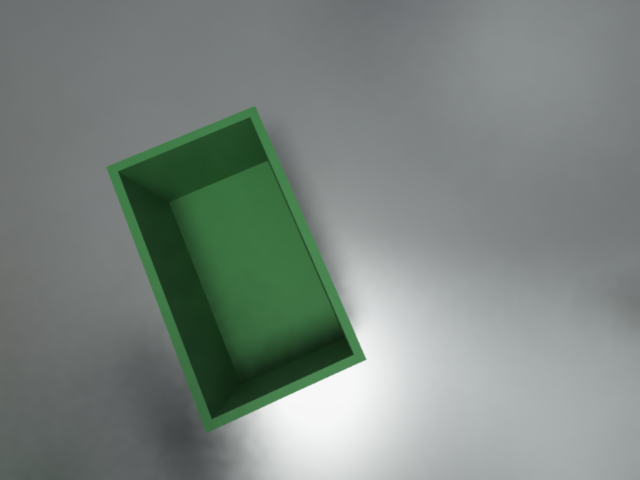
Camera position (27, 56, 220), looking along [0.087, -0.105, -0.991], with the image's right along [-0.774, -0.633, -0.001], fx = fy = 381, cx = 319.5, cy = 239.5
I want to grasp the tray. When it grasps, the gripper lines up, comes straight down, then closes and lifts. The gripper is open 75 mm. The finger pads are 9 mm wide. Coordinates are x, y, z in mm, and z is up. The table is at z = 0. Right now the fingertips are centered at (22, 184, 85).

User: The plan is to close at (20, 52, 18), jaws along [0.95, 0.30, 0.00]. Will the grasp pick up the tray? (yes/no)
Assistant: yes
